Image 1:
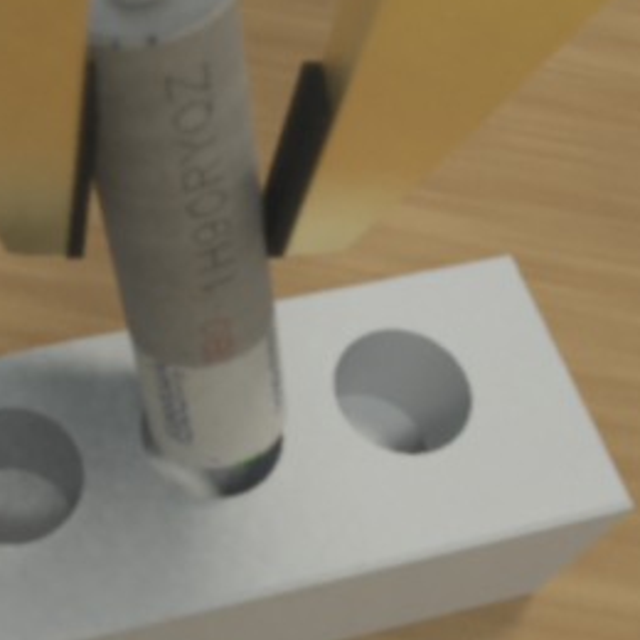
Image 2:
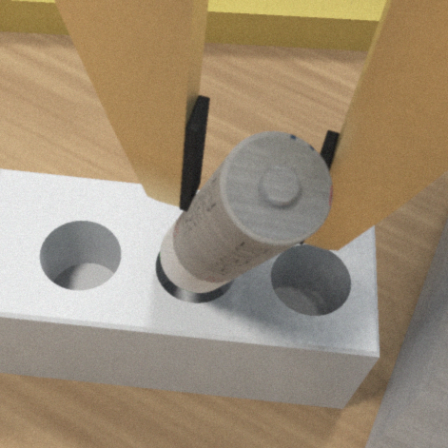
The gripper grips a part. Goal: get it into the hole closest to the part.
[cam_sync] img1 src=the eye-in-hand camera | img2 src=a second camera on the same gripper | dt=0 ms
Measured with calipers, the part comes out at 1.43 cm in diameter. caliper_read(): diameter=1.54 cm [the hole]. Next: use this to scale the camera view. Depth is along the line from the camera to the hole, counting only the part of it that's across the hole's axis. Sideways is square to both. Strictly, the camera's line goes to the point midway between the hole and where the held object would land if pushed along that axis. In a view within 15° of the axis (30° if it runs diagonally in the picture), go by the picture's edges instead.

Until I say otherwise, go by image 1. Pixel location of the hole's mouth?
(212,431)

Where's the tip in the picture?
(218,415)

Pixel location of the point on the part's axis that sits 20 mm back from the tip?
(193,274)

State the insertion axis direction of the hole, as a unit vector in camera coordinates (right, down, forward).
[-0.06, 0.50, 0.86]

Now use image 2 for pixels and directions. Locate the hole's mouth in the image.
(195,266)

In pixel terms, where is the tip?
(197,254)

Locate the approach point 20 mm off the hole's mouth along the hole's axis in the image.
(203,208)

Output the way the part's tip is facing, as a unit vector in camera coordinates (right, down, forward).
[-0.19, 0.16, 0.97]

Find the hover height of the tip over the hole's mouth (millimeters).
4.2

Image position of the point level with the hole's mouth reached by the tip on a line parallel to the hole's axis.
(196,266)

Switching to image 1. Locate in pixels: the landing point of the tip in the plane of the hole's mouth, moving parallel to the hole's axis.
(212,432)

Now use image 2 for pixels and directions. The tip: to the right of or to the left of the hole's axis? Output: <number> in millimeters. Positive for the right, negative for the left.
0.0

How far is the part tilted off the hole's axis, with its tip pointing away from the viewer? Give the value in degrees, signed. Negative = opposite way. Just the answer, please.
19

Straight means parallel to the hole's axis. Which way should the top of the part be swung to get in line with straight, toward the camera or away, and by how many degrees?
Away from the camera, 19°

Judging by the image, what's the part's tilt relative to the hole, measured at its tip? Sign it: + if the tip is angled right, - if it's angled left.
-10°

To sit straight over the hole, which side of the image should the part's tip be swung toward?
Right
